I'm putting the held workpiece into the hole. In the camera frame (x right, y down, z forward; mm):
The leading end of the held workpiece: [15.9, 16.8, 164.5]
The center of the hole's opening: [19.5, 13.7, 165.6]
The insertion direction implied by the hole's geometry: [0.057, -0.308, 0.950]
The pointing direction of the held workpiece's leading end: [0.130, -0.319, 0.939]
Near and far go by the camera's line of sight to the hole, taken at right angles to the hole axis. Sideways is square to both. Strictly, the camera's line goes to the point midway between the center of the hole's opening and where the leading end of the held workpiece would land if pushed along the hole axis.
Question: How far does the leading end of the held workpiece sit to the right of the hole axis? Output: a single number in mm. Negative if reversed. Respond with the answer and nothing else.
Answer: -4
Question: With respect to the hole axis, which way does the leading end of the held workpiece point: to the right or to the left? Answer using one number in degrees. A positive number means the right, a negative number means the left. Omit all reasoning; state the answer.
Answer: 4
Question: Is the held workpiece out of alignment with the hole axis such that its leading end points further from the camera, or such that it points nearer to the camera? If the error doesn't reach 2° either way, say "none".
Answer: none
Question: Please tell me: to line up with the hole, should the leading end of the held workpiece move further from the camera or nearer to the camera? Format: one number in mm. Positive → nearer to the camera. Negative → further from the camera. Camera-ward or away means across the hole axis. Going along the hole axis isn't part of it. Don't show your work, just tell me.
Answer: 2
